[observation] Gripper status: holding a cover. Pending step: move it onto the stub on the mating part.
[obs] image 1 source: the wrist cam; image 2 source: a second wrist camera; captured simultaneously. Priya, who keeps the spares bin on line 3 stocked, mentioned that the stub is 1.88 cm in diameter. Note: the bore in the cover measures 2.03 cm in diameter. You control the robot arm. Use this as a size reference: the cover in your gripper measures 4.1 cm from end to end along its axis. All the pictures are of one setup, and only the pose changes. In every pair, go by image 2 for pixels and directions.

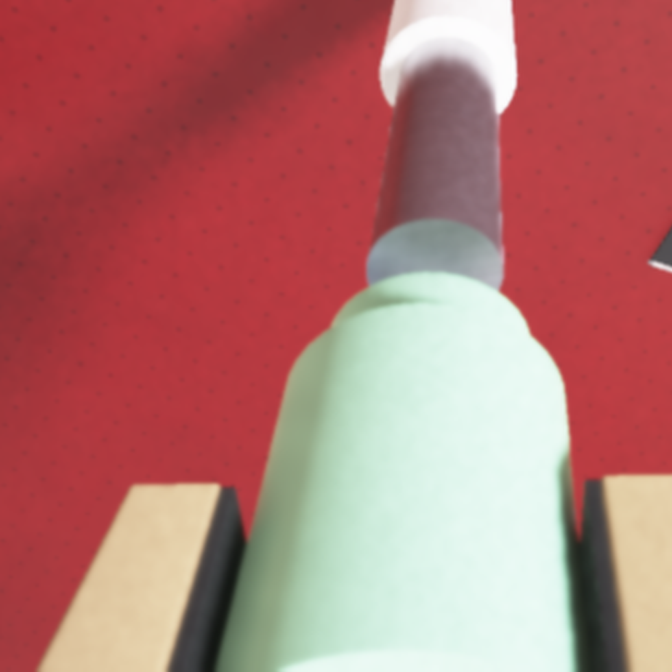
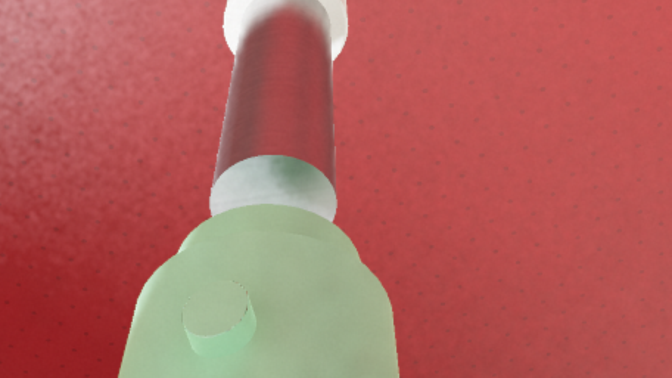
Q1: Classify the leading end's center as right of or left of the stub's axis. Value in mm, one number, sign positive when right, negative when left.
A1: 0
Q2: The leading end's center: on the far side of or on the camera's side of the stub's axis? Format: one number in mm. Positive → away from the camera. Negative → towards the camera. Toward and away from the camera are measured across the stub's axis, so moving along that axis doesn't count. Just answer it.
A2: 0
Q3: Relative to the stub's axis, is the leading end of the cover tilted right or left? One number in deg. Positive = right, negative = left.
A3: 0

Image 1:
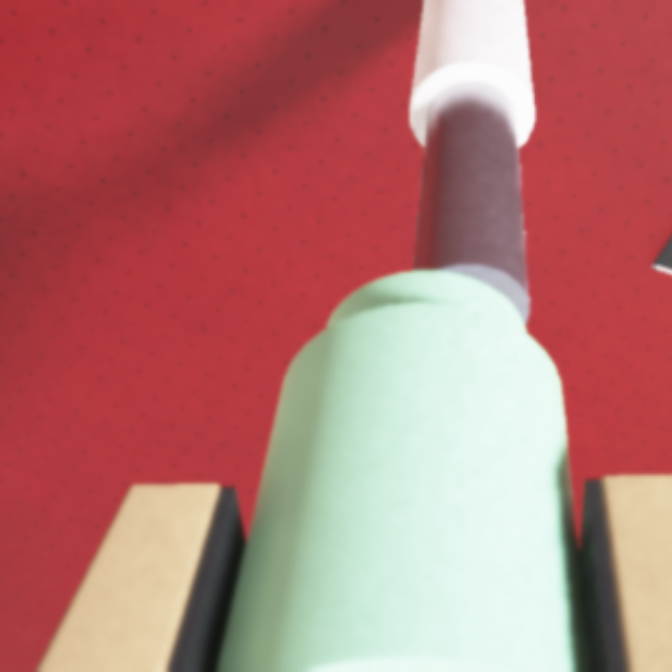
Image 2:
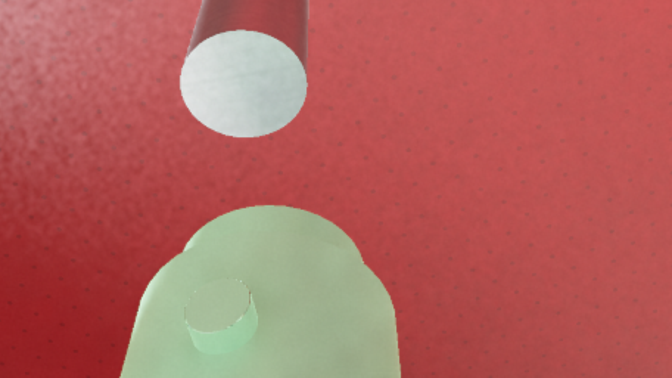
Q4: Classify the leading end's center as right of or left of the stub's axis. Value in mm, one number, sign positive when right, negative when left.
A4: 7
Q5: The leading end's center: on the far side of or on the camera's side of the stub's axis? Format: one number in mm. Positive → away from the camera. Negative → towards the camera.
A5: 16
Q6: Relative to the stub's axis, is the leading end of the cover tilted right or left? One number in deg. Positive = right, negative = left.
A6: 1

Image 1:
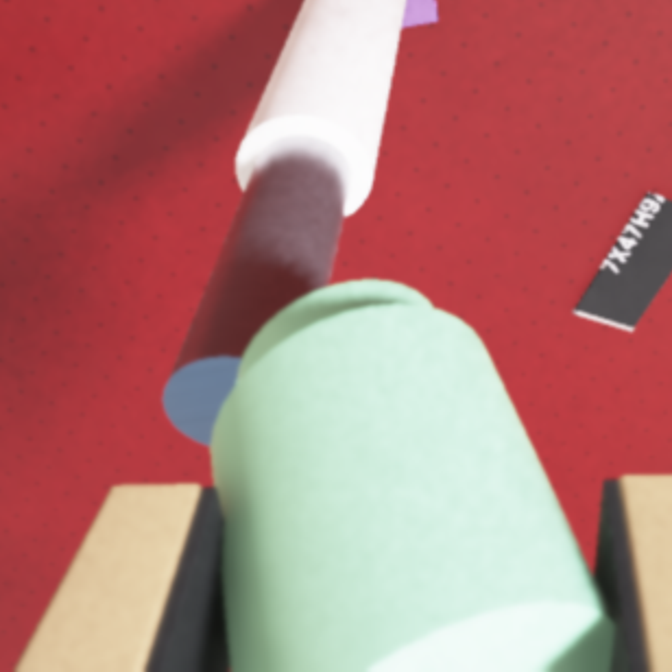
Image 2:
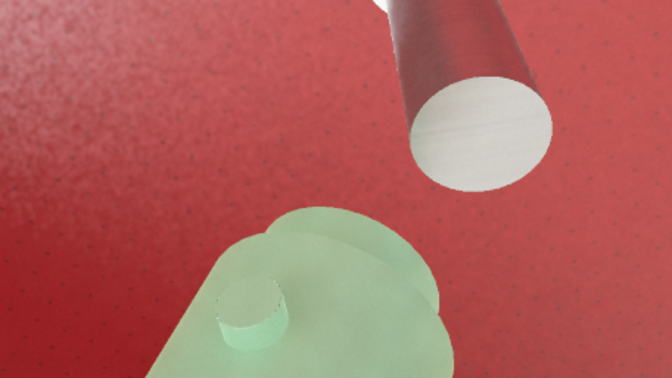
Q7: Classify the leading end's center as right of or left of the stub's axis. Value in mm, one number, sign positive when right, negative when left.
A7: -20
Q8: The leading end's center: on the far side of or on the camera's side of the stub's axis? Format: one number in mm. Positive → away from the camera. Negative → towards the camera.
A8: 14
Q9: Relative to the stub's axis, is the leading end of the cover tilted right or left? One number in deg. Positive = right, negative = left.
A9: 20

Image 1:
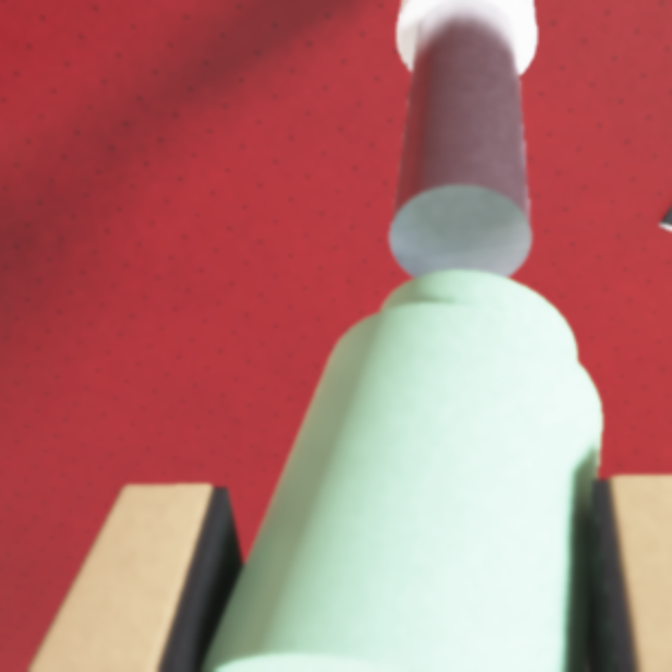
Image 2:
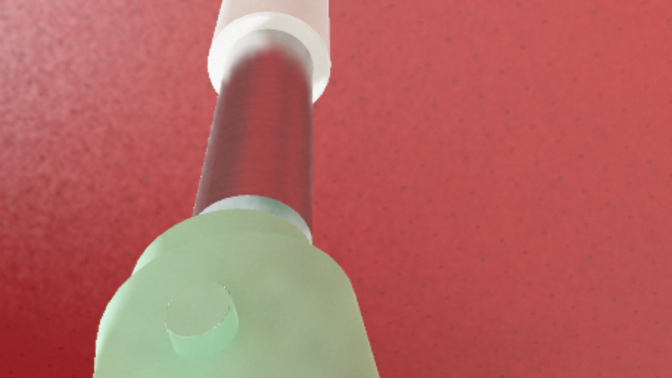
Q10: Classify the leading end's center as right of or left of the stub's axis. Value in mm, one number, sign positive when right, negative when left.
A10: -3
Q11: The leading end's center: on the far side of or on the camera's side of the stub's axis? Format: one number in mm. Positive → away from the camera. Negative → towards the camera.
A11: -5
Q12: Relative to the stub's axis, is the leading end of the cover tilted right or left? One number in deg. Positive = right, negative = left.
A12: -10
